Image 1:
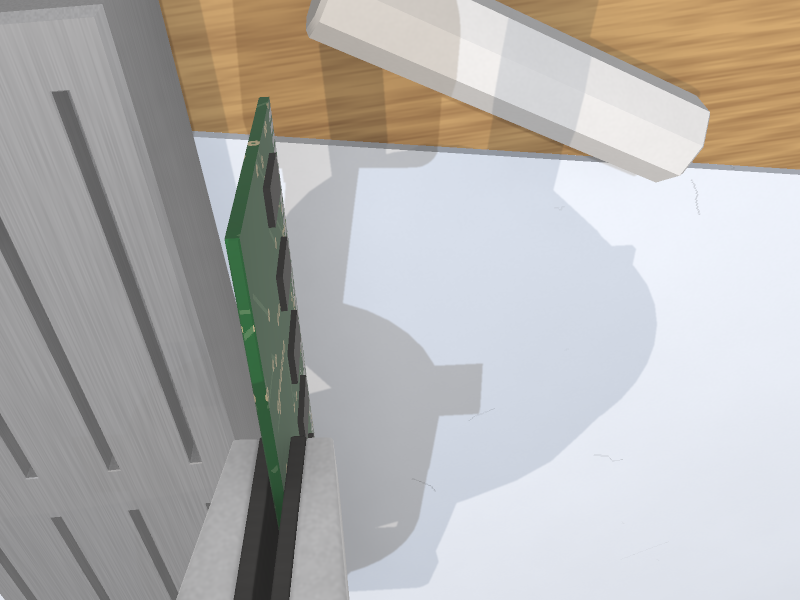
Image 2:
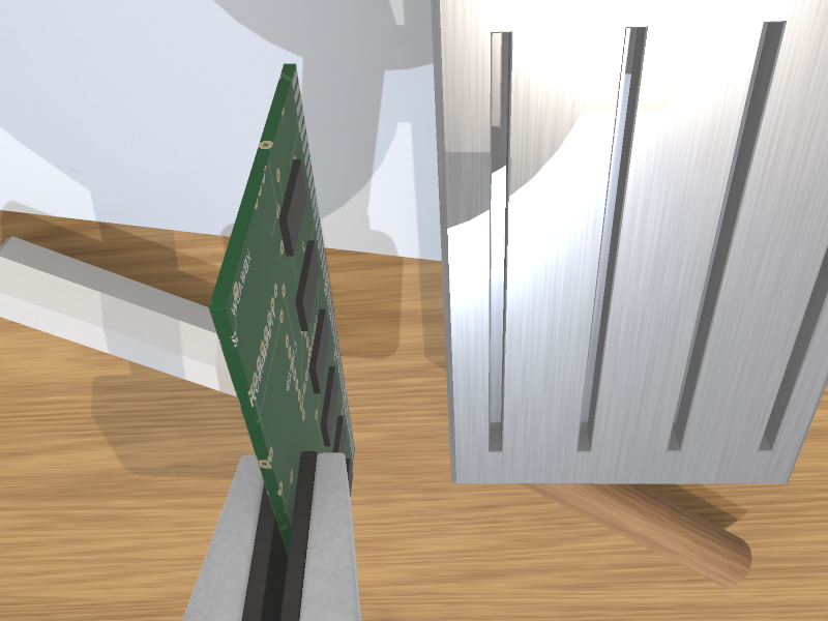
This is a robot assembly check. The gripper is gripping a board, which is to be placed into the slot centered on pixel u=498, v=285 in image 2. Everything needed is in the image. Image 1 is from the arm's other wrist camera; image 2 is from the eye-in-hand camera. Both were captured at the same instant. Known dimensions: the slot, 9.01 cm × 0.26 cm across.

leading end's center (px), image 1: x=296, y=330
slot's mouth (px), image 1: x=141, y=314
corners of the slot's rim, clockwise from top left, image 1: x=53, y=100, x=71, y=99, x=200, y=459, x=188, y=460
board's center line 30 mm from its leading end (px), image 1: x=288, y=446
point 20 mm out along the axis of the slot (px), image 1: x=119, y=392
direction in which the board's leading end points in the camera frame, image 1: [-0.07, -0.56, 0.83]
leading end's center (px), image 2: x=328, y=300
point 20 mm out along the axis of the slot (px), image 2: x=502, y=364
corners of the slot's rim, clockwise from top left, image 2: x=492, y=42, x=510, y=41, x=501, y=448, x=489, y=448
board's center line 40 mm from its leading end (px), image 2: x=292, y=509
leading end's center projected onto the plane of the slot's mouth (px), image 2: x=332, y=278
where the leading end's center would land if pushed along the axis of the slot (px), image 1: x=297, y=309
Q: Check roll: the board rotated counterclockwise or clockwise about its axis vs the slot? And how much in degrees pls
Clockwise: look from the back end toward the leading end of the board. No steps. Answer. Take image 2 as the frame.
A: clockwise, 1.6°
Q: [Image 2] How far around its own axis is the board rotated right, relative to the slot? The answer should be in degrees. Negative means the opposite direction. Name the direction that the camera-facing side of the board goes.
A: 1.6
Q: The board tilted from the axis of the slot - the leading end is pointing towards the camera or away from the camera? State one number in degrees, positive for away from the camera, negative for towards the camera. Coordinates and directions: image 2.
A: -6.3
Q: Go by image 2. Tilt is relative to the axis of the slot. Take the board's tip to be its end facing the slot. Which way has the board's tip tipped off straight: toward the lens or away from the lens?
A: Toward the lens, by 6.3°.
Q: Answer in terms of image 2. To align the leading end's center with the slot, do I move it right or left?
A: right
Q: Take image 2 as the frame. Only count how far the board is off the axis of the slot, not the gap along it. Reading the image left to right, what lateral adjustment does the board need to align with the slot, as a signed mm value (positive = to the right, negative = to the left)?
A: +29.3 mm
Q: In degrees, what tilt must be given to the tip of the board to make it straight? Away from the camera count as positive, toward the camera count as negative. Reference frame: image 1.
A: -6.1°
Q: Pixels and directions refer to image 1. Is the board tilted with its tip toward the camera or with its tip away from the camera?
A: It's tilted 6.1° with its tip away from the camera.
